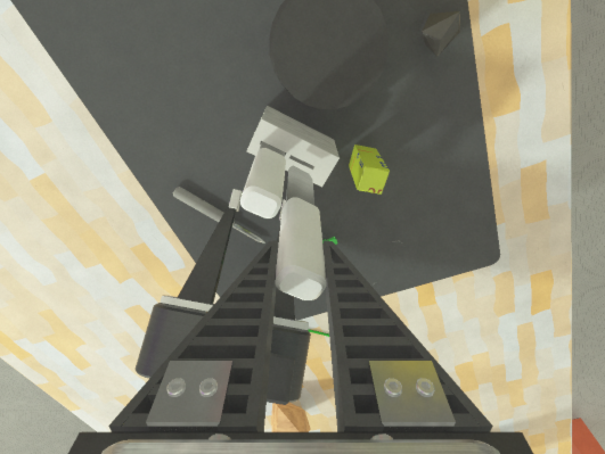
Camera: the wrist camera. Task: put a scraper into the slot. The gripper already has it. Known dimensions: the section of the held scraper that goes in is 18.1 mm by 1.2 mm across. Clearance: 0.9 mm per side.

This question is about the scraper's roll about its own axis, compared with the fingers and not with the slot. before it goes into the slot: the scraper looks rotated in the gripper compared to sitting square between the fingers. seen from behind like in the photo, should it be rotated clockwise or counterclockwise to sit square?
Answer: counterclockwise

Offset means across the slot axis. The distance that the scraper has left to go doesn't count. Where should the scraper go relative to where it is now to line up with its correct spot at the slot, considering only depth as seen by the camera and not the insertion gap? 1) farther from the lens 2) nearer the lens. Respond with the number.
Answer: 2

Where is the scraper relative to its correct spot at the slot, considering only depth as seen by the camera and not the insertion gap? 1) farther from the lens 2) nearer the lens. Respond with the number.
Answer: 1

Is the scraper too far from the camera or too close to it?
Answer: Too far from the camera, by 2 mm.
